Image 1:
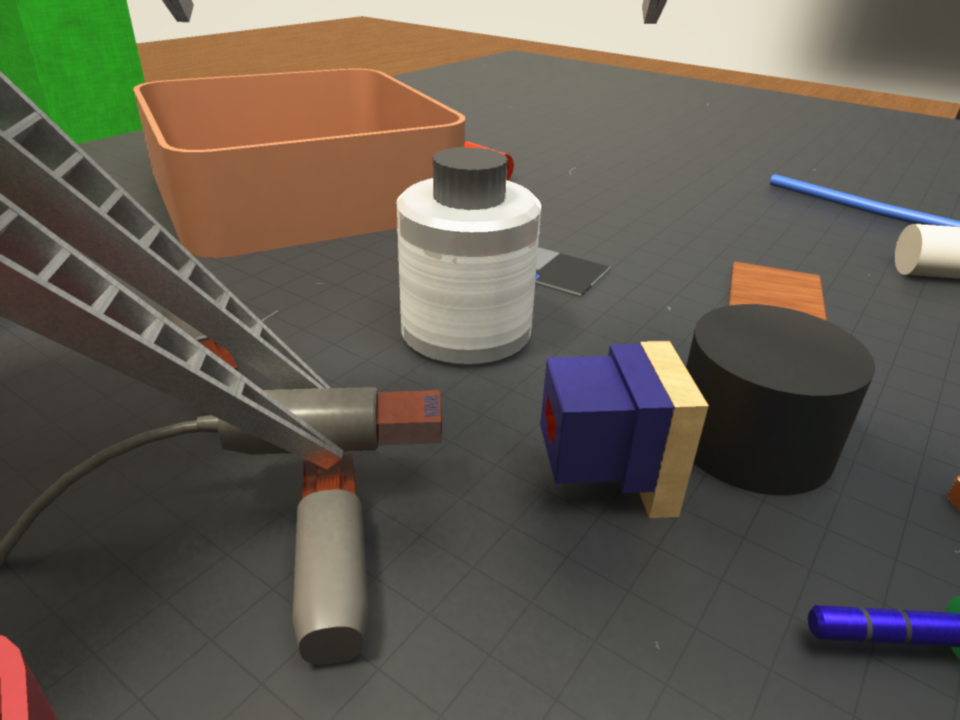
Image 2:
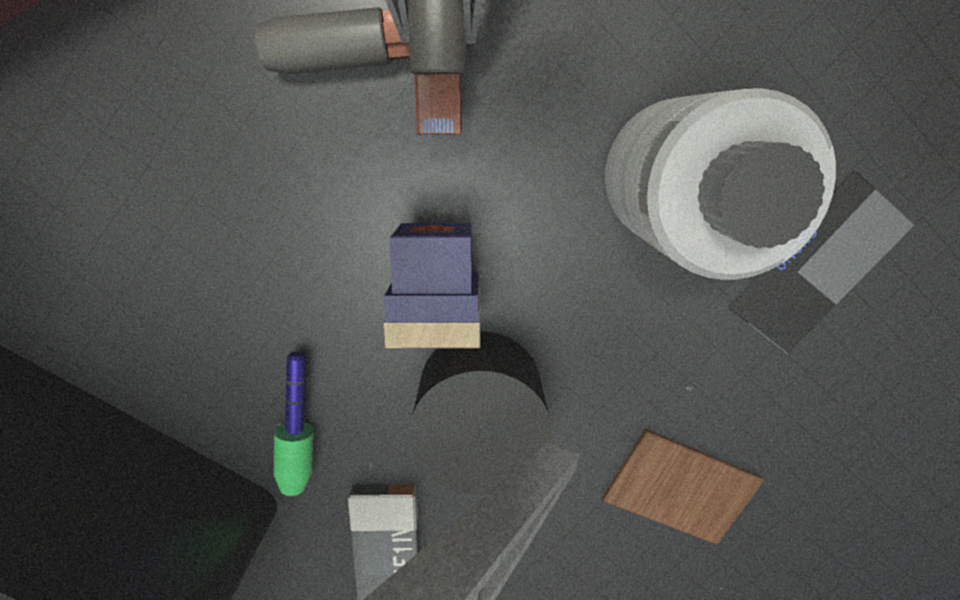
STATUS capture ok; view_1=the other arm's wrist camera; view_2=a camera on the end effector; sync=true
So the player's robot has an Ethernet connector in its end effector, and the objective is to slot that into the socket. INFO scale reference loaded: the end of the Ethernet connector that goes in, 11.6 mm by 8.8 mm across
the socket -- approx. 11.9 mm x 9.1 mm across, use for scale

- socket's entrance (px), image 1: (550, 419)
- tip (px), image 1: (441, 416)
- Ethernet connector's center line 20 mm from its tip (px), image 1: (356, 419)
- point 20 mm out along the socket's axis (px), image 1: (466, 422)
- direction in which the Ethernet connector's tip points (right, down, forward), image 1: [1.00, -0.02, 0.10]
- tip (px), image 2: (439, 134)
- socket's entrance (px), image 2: (433, 229)
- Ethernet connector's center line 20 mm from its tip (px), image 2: (437, 53)
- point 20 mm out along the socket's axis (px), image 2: (430, 156)
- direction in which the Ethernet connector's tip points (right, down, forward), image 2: [0.00, 0.95, 0.32]
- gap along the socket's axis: 25.9 mm
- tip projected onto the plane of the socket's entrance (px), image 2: (442, 229)
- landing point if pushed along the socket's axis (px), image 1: (548, 412)

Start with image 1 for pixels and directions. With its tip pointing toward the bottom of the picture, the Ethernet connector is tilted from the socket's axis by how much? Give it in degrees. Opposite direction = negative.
0

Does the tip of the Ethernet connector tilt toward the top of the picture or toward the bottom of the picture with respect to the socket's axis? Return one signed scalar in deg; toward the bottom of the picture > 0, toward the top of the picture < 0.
0

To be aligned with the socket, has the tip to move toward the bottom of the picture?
yes

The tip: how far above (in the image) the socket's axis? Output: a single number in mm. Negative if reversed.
1.6

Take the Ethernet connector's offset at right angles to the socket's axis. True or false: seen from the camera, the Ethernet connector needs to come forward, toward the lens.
True
